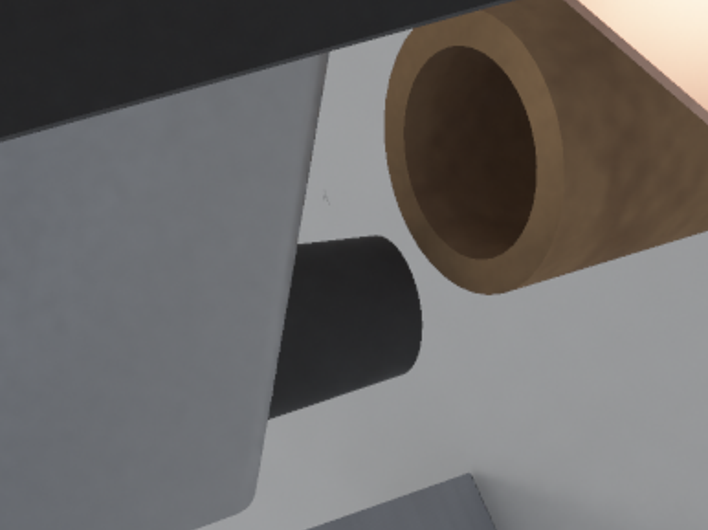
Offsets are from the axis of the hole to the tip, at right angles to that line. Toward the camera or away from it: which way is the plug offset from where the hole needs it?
Away

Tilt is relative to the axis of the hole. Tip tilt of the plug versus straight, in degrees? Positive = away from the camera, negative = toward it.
-4°

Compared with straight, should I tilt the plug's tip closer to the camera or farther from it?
Farther from the camera.

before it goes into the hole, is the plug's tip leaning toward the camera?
yes

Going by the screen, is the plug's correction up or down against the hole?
The correction is up on the screen.

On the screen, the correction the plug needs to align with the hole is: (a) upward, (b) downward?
(a) upward

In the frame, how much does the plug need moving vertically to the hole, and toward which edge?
8.6 mm, toward the top edge

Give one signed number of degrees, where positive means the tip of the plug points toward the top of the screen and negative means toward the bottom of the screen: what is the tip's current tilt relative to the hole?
-3

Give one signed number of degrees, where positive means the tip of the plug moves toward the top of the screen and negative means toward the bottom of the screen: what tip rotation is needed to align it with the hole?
3

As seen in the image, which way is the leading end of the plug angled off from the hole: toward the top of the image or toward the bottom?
bottom
